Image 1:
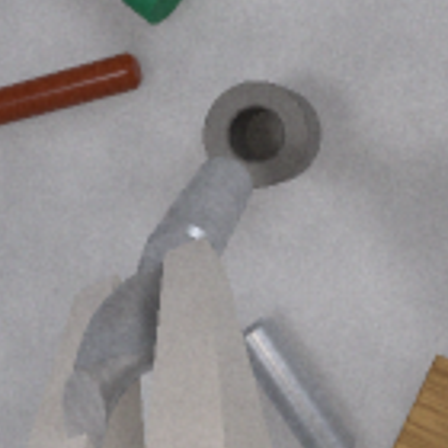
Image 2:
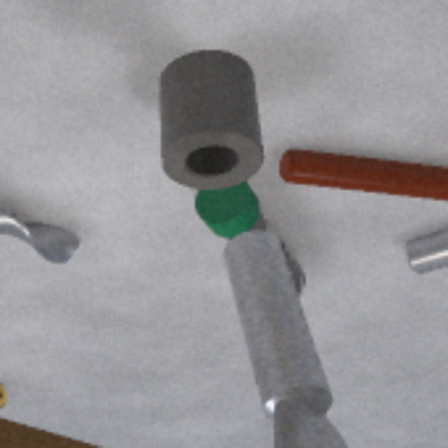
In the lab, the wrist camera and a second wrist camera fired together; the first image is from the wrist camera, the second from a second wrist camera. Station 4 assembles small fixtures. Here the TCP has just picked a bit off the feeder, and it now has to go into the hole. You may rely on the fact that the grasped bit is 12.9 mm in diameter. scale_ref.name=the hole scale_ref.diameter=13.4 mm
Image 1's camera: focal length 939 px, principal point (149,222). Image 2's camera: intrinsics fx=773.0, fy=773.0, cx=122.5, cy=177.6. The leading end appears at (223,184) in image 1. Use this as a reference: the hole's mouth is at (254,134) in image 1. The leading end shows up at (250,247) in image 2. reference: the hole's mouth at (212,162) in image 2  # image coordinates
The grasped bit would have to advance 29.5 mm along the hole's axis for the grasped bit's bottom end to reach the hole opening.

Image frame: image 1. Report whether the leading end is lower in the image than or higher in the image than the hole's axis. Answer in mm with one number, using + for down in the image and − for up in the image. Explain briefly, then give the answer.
Leading end at (223,184), hole at (254,134)
Gap along the axis ≈ 29.5 mm
Pushed straight in, it lands at (249,178)
Its miss has a component of 44.1 px down in the image
Scale that way ≈ 4.13 px/mm
Offset = 44.1 / 4.13 = 10.7 mm
So: 10.7
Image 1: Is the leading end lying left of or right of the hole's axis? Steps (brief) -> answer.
Leading end at (223,184), hole at (254,134)
Gap along the axis ≈ 29.5 mm
Pushed straight in, it lands at (249,178)
Its miss has a component of 5.2 px left
Scale that way ≈ 4.07 px/mm
Offset = 5.2 / 4.07 = 1.3 mm
So: Left
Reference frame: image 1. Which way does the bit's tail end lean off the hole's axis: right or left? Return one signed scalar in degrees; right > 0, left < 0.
1
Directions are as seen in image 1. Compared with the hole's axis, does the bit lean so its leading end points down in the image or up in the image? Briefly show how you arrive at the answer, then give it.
Leading end at (223,184)
50 mm back along its center line: (166,278)
If it were straight, that would be at (158,198)
The difference has a component of 81.3 px down in the image
At about 6.05 px/mm, that's 81.3 / 6.05 = 13.4 mm
Its tail end leans asin(13.4 / 50) = 16° that way, so its leading end points up in the image
So: Up
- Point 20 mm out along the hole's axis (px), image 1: (238,134)
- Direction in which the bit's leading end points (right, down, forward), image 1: [0.26, -0.35, 0.90]
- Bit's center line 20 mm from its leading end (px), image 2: (271,318)
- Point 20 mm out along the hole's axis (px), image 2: (218,231)
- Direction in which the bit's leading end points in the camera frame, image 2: [-0.09, -0.66, 0.75]
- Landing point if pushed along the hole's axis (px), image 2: (239,141)
